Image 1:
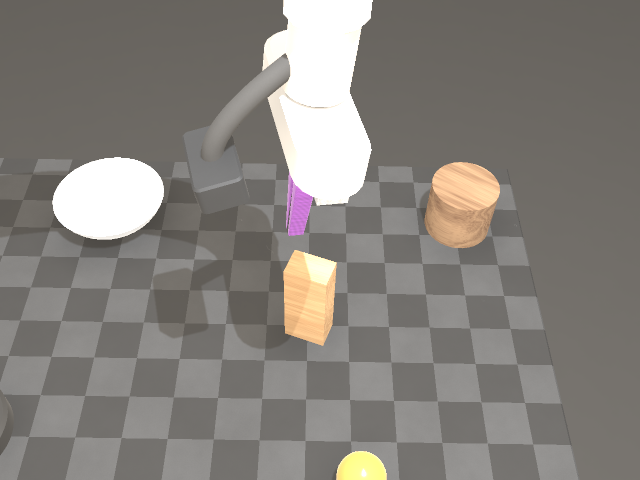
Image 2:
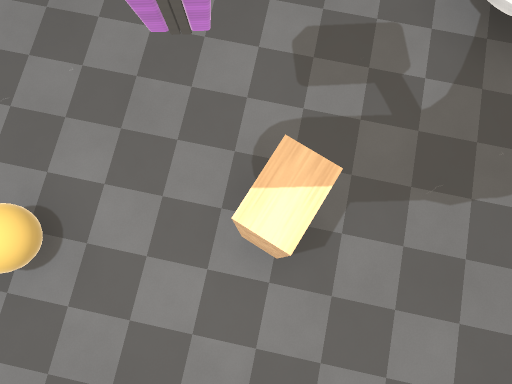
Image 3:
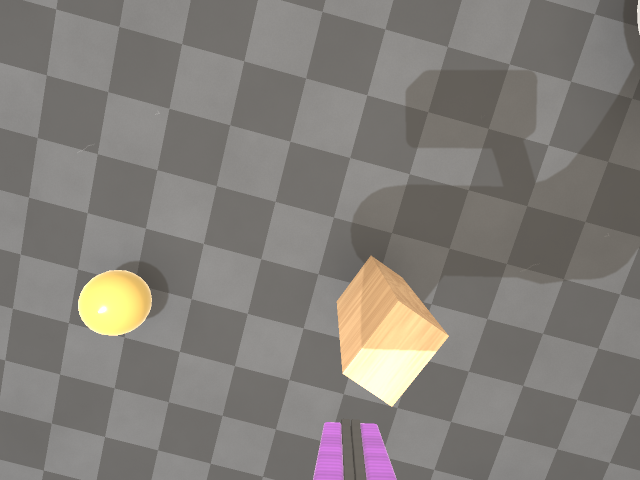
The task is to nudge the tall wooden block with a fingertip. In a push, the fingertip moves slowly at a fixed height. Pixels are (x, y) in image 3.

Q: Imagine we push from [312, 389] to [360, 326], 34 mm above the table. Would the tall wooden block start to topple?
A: No.
